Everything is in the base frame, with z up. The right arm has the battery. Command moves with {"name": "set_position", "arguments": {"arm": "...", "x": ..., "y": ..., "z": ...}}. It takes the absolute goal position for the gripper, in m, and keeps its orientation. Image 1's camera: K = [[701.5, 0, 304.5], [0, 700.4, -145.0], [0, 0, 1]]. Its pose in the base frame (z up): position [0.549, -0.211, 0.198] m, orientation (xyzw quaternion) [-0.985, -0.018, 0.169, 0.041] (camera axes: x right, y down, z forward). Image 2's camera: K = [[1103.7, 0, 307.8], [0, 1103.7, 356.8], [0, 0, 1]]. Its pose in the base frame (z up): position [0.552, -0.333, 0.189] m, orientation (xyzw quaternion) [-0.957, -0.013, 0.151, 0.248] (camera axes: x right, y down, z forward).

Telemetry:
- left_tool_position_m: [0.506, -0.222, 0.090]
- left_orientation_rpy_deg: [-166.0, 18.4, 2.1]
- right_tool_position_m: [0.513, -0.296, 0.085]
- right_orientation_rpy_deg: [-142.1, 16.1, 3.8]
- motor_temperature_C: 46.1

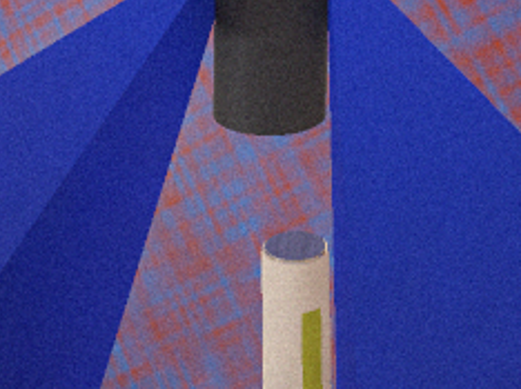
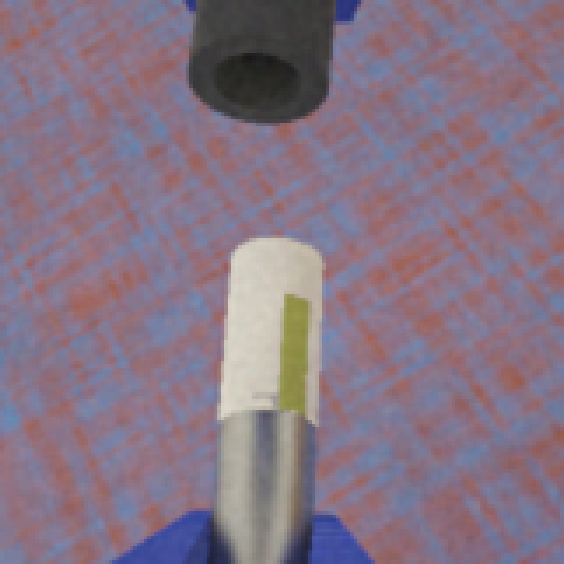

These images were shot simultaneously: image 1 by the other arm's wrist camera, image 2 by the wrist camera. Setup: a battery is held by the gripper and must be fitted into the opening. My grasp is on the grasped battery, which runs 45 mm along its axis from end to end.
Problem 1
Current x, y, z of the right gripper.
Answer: [0.513, -0.296, 0.085]

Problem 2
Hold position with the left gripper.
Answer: {"name": "set_position", "arguments": {"arm": "left", "x": 0.506, "y": -0.222, "z": 0.090}}

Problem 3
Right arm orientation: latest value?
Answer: [-142.1, 16.1, 3.8]
